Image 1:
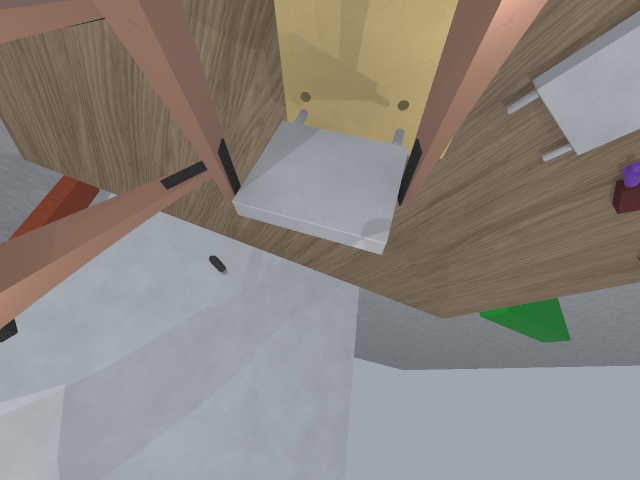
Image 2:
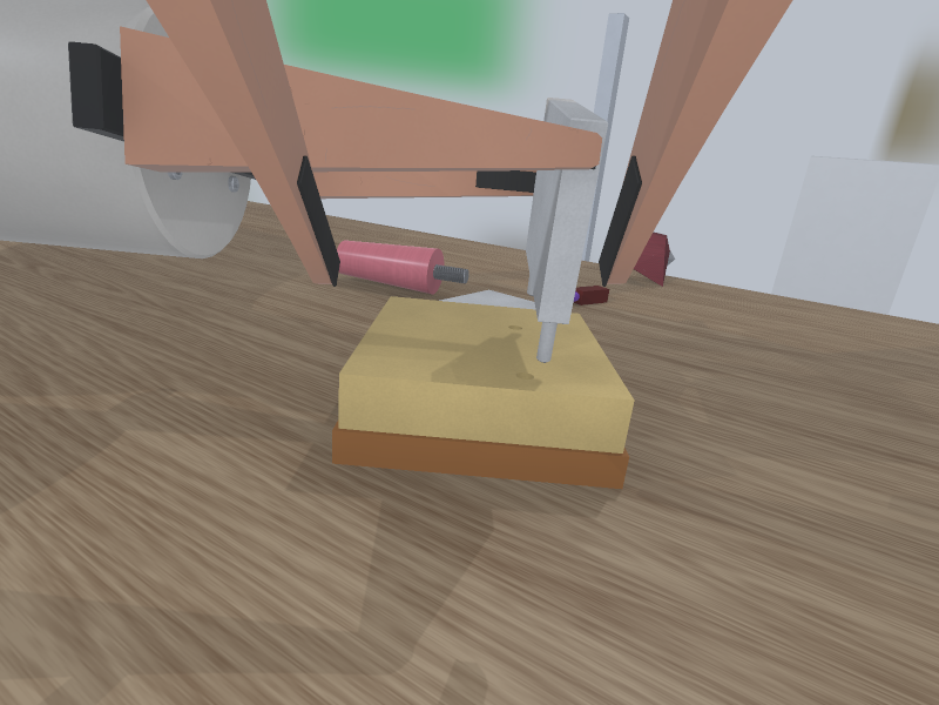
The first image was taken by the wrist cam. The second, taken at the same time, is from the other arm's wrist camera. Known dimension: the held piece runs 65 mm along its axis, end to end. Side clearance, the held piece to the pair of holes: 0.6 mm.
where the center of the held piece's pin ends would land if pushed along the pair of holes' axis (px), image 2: (533, 350)
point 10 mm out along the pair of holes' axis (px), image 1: (352, 113)
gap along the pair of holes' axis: 9.4 mm
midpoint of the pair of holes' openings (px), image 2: (519, 348)

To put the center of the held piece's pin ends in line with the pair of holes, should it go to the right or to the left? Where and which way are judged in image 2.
left

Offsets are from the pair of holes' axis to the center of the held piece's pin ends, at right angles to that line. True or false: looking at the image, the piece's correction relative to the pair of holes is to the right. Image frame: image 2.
False
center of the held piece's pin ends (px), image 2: (537, 323)
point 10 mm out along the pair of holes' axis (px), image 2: (523, 320)
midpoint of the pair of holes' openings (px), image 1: (353, 101)

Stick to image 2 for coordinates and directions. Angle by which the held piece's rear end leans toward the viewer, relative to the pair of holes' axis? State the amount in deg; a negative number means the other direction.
10

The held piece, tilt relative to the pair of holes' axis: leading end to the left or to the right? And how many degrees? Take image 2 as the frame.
left, 1 deg
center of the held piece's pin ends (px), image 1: (351, 121)
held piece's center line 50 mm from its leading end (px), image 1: (318, 197)
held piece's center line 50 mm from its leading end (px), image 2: (562, 166)
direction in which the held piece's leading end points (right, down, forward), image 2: [-0.08, 0.86, 0.50]
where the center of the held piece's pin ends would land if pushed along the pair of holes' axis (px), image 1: (352, 110)

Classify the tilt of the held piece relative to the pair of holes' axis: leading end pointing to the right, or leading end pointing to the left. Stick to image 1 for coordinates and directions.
right
